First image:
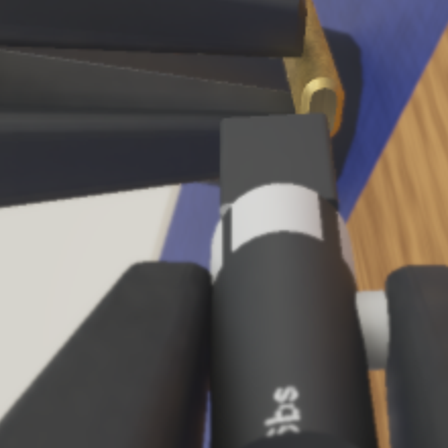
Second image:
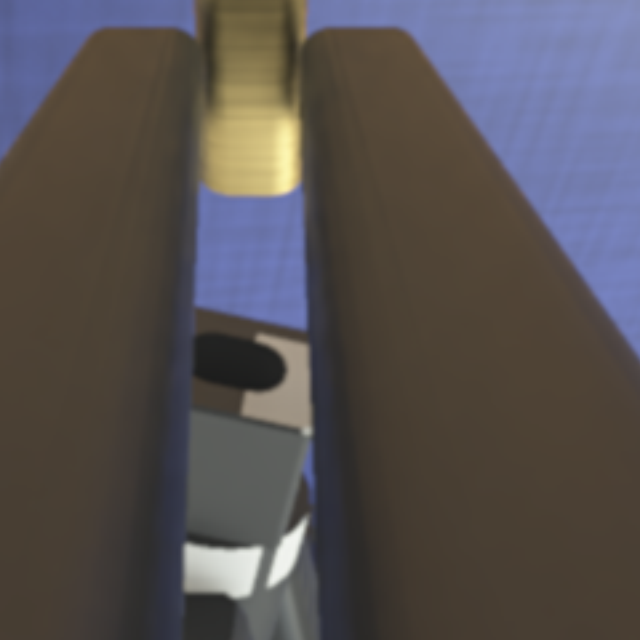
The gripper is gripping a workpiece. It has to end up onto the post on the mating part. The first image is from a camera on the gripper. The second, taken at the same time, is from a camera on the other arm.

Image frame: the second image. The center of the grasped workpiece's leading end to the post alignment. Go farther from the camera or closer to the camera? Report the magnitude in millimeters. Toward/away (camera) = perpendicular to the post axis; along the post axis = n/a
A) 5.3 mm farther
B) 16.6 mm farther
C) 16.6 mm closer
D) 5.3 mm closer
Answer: A
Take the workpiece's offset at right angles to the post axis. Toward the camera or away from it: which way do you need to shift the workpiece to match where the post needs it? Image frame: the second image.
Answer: Away
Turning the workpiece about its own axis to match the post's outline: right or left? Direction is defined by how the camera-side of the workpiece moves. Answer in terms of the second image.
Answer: Right
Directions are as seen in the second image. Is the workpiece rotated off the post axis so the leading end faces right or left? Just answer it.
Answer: Right
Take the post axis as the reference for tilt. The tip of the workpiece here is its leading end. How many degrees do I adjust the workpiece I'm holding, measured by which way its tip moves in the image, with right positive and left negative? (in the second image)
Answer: -9°
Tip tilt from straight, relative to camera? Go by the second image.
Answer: 2° away from the camera.
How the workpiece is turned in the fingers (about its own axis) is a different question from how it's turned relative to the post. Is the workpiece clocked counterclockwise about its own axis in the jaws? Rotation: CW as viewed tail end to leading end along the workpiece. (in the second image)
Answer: Yes
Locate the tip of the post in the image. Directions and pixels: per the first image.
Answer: (322, 112)
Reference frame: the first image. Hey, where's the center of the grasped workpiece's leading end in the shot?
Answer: (276, 170)
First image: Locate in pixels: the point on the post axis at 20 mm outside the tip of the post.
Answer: (350, 210)
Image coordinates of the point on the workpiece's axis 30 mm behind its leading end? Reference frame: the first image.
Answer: (292, 424)
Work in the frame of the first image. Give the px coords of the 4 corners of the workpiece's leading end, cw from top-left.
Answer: (219, 116), (327, 110), (328, 219), (229, 225)
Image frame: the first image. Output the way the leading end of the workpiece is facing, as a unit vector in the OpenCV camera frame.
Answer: [-0.05, -0.70, 0.71]
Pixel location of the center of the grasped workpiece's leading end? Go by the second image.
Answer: (234, 361)
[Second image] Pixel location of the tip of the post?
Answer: (250, 181)
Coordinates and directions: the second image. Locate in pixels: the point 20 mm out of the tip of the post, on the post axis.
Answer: (250, 388)
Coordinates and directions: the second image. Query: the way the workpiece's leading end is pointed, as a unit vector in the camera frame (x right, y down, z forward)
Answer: [0.16, -0.78, -0.60]
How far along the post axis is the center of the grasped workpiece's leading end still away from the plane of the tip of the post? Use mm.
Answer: 11.1 mm
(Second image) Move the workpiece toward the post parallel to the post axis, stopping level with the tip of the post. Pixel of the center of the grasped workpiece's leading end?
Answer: (233, 239)
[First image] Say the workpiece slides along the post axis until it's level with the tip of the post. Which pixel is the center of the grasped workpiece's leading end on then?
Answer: (267, 119)
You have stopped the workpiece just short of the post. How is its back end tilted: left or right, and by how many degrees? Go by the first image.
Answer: Left, 4°
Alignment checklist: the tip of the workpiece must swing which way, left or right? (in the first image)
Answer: left
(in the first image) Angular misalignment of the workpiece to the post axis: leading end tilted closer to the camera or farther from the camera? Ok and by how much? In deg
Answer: Closer, 8 deg
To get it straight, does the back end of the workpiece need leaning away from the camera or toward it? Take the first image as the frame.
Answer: Toward the camera
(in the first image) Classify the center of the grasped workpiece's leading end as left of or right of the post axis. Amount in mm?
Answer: Left, 5.4 mm
